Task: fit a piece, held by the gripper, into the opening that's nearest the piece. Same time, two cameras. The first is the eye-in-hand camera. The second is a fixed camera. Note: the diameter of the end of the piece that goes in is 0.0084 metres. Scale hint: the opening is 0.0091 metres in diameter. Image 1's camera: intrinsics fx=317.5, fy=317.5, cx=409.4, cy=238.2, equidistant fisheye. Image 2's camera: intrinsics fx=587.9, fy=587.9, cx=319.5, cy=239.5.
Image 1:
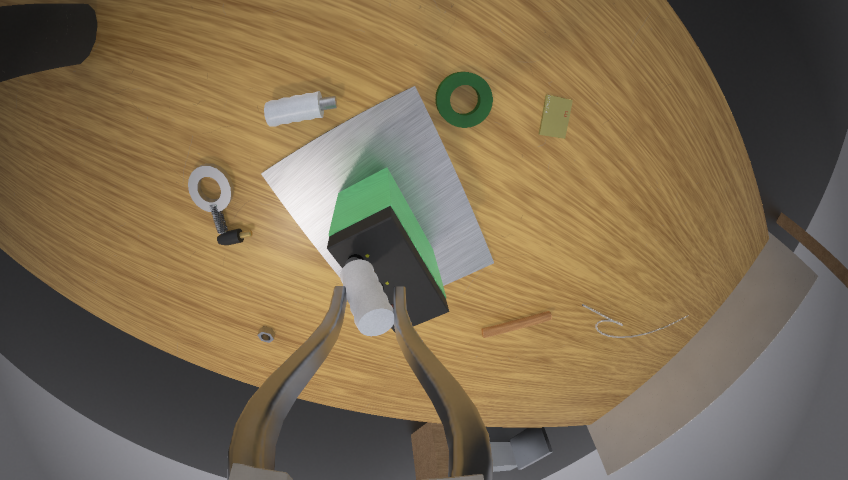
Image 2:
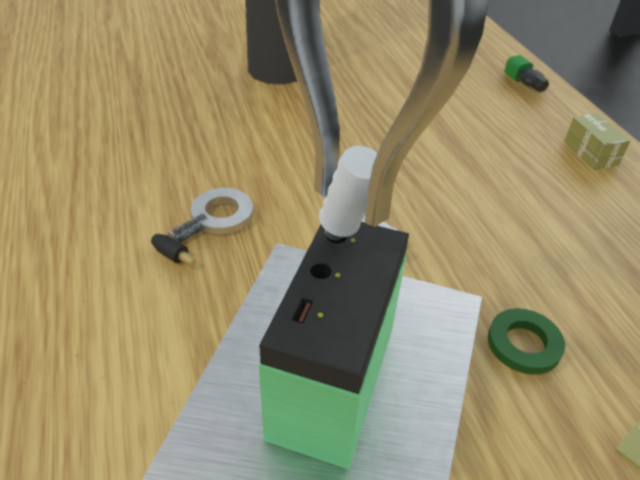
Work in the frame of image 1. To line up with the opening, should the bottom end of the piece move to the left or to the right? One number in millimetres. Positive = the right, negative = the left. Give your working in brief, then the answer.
Tip at [352, 263], opening at [355, 260]
Gap along the axis ≈ 1.4 mm
Pushed straight in, it lands at [353, 261]
Its miss has a component of 2.7 px to the left
Scale that way ≈ 1.82 px/mm
Offset = 2.7 / 1.82 = 1.5 mm
=> 1.5
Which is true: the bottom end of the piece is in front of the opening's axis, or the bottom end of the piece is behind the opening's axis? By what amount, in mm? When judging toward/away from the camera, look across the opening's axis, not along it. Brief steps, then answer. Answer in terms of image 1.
Image 1: tip at [352, 263], opening at [355, 260]
Image 2: tip at [334, 232], opening at [337, 236]
Let g be the gap along the axis, d the offset away from image 1's camera, and s the offset to the right in image 1
s ≈ -1.5 mm
In image 1 it looks 1.4 mm out along the axis: 0.59 g + 0.8 d + 0.01 s = 1.4
In image 2 it looks 1.5 mm out along the axis: 0.73 g - 0.44 d - 0.52 s = 1.5
Solving: g = 1.4 mm, d = 0.7 mm
=> Behind, 0.7 mm
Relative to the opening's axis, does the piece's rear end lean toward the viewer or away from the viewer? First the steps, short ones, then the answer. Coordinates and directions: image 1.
Tip at [352, 263]
30 mm back along its center line: [366, 298]
If it were straight, that would be at [350, 301]
The difference has a component of 2.3 px toward the viewer
At about 1.53 px/mm, that's 2.3 / 1.53 = 1.5 mm
Its rear end leans asin(1.5 / 30) = 3° that way, so its tip points away from the viewer
=> Toward
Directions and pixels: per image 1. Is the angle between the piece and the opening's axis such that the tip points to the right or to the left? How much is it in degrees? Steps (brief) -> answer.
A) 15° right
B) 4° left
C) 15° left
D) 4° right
Tip at [352, 263]
30 mm back along its center line: [366, 298]
If it were straight, that would be at [350, 301]
The difference has a component of 16.5 px to the right
At about 2.12 px/mm, that's 16.5 / 2.12 = 7.8 mm
Its rear end leans asin(7.8 / 30) = 15° that way, so its tip points to the left
=> C
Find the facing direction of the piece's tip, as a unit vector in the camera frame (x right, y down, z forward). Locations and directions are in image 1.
[-0.36, -0.50, 0.79]
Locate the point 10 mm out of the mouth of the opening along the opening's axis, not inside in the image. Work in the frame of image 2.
[338, 219]
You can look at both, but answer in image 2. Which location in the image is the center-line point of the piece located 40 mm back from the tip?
[359, 173]
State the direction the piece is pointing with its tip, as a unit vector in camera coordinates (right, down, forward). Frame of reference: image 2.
[-0.23, 0.57, 0.79]
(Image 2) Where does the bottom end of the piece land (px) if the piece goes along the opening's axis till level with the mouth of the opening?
[333, 235]
